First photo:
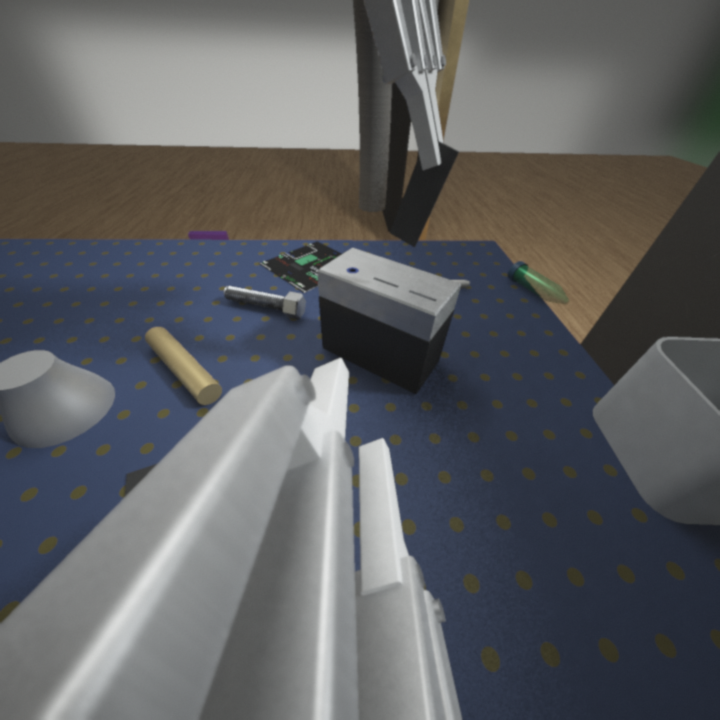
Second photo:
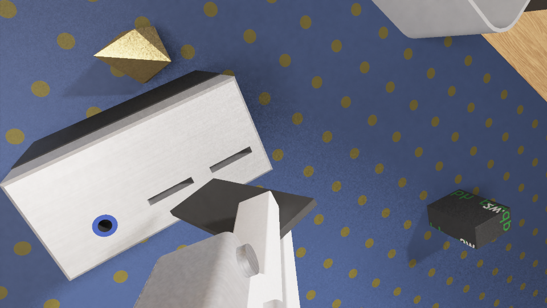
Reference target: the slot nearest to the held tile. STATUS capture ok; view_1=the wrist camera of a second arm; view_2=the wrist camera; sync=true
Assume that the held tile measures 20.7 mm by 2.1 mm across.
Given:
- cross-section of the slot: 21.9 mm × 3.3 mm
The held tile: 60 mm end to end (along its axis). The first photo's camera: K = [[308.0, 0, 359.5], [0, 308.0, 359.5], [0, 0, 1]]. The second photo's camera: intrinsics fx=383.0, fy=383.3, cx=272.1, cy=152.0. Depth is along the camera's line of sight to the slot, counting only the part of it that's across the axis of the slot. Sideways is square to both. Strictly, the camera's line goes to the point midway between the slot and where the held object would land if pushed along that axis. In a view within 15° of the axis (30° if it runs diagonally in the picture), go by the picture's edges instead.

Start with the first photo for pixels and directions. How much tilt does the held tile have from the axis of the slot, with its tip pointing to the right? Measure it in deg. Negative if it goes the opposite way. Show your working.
Tip at (402, 240)
50 mm back along its center line: (434, 162)
If it were straight, that would be at (413, 156)
The difference has a component of 22.3 px to the right
At about 1.72 px/mm, that's 22.3 / 1.72 = 13.0 mm
Its tail end leans asin(13.0 / 50) = 15° that way, so its tip points to the left
Answer: -15
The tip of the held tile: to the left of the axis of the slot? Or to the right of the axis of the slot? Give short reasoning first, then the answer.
Tip at (402, 240), slot at (385, 282)
Gap along the axis ≈ 33.1 mm
Pushed straight in, it lands at (397, 281)
Its miss has a component of 11.1 px to the right
Scale that way ≈ 1.29 px/mm
Offset = 11.1 / 1.29 = 8.6 mm
Answer: Right
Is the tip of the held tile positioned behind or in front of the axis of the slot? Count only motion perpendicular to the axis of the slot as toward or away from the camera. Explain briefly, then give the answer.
The first photo: tip at (402, 240), slot at (385, 282)
The second photo: tip at (193, 196), slot at (171, 191)
Let g be the gap along the axis, d the offset away from the first photo's camera, and s the offset to the right in the first photo
s ≈ 8.6 mm
In the first photo it looks 29.7 mm out along the axis: 0.86 g + 0.51 d - 0.01 s = 29.7
In the second photo it looks 5.4 mm out along the axis: 0.34 g - 0.83 d - 0.43 s = 5.4
Solving: g = 33.1 mm, d = 2.6 mm
Answer: Behind
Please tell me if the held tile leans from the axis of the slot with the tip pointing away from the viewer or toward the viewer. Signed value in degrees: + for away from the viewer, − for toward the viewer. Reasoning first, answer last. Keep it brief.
If it were straight, the held tile would be seen about 67° from end-on
It's seen about 65° from end-on
Its tail end leans 67 - 65 = 2° toward the viewer, so its tip points away from the viewer
Answer: 2
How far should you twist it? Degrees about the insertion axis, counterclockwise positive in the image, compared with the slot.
-4
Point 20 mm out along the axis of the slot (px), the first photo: (388, 258)
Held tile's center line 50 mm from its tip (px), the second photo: (267, 219)
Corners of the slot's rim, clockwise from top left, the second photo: (146, 199), (191, 176), (194, 182), (150, 205)
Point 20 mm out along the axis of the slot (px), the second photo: (178, 206)
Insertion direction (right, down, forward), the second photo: [-0.39, -0.22, 0.89]
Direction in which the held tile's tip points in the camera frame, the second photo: [-0.57, -0.03, 0.82]
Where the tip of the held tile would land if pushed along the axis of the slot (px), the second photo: (178, 172)
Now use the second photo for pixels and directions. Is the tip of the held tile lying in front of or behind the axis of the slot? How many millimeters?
In front, 5.9 mm
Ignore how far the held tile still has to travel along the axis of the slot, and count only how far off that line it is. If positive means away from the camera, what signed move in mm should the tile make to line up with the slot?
+5.9 mm
